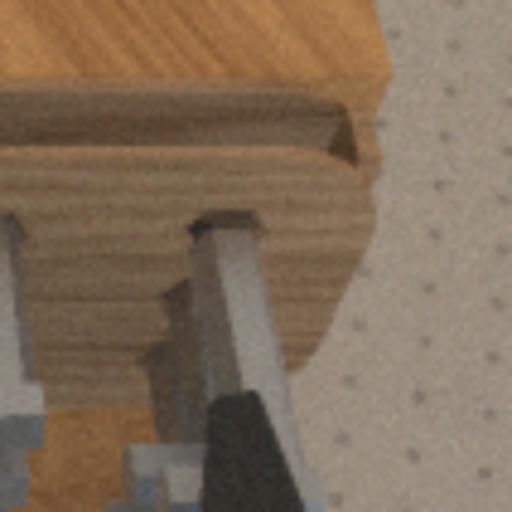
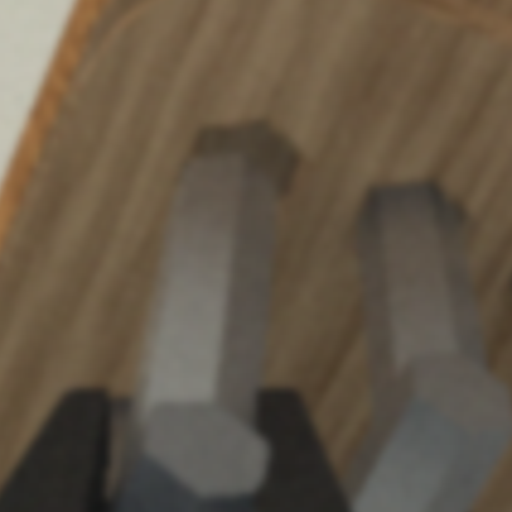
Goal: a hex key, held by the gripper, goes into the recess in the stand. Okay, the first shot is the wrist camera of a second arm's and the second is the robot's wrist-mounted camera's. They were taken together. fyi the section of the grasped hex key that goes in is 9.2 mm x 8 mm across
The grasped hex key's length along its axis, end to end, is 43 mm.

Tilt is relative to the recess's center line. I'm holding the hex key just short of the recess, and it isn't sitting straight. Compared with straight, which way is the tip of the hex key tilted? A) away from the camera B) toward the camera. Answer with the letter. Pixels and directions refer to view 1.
A

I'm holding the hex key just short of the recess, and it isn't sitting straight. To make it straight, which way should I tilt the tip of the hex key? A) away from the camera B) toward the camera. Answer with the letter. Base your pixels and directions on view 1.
B

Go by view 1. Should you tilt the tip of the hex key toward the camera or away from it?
toward

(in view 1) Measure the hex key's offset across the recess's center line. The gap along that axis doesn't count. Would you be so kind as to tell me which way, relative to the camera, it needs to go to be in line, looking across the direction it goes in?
Away from the camera

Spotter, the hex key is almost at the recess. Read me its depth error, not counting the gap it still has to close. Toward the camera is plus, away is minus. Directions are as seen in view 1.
+1.6 mm
